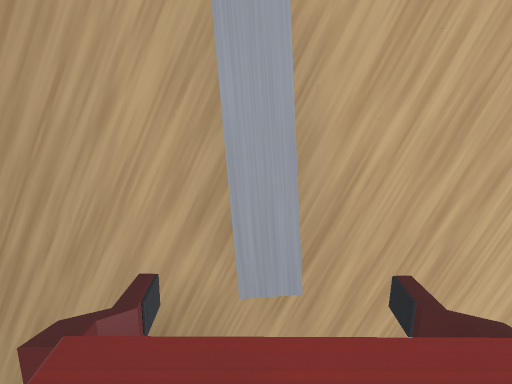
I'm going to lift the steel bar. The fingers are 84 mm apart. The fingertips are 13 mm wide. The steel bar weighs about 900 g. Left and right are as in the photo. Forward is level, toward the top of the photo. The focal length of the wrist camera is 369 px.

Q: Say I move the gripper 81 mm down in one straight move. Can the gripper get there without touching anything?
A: No
